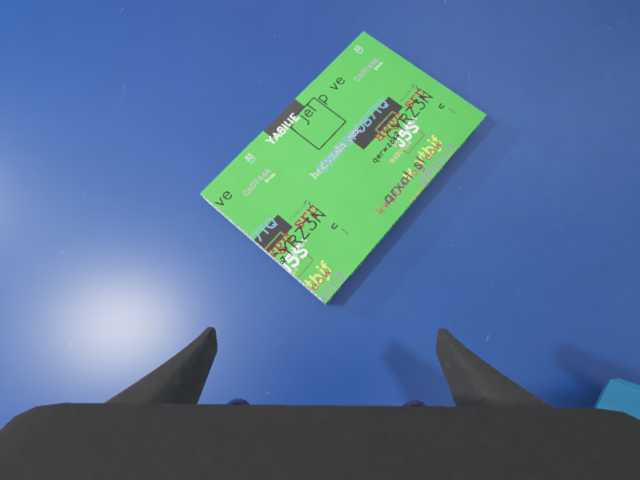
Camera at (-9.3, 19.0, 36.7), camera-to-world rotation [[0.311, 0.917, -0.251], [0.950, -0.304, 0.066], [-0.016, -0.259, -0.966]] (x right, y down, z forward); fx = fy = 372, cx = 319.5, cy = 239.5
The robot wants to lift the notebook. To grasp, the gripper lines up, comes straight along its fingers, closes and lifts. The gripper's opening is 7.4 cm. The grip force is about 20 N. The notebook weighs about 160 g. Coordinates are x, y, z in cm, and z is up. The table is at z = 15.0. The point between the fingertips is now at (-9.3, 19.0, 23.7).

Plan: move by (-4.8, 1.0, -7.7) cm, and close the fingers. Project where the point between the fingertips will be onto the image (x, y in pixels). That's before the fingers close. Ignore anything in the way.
(315, 250)

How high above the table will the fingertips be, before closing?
1.0 cm

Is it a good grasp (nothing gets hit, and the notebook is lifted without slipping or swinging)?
No.
